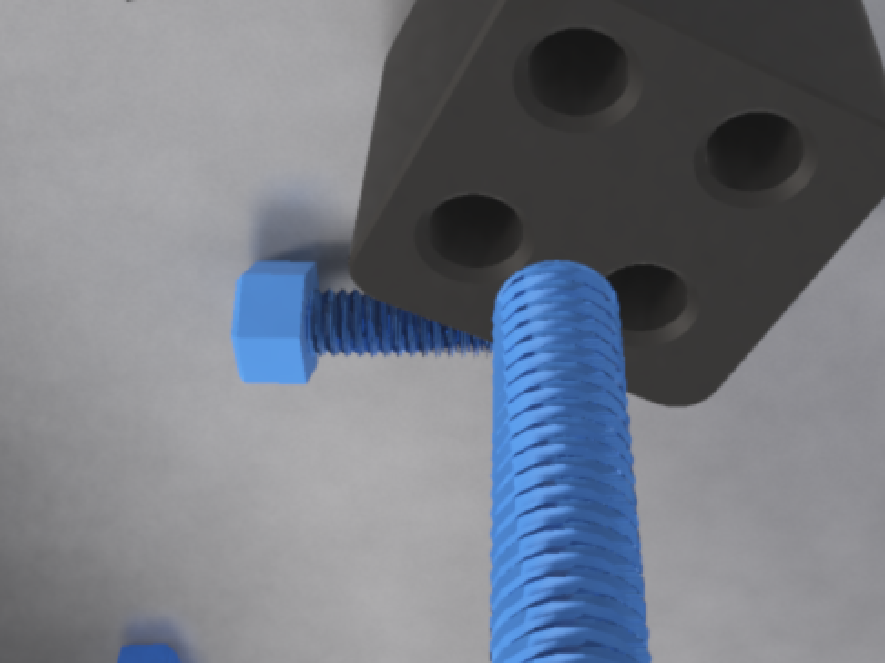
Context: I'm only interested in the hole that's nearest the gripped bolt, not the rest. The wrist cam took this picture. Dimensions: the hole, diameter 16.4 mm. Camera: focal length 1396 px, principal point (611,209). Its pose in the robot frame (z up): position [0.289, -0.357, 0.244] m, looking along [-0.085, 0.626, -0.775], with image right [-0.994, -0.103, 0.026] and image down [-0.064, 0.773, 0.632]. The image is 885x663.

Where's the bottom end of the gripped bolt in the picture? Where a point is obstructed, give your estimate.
(556,306)

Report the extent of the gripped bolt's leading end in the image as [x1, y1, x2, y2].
[499, 261, 612, 348]

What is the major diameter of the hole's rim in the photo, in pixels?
105

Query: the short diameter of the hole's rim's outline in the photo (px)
87

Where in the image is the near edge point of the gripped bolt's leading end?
(555,261)

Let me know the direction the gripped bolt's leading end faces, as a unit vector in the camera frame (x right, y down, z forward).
[-0.06, -0.59, 0.81]

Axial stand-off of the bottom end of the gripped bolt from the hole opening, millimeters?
51.5 mm

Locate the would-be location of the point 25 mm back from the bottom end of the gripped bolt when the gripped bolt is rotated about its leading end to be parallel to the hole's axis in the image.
(554,457)

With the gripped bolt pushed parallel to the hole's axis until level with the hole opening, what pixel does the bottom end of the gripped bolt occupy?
(557,78)

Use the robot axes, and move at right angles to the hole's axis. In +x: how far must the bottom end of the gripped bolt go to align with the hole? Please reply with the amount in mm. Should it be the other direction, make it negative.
-3.2

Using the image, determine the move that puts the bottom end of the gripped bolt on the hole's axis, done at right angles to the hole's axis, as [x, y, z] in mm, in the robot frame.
[-3.2, 0.0, 0.0]

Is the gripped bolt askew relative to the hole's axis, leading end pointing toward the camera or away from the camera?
away

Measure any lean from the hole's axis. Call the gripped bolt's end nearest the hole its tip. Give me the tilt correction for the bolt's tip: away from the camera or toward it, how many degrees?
Toward the camera, 3.0°

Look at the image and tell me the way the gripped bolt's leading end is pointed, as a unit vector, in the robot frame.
[0.03, 0.06, -1.00]

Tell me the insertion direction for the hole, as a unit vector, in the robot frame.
[0.00, 0.00, -1.00]
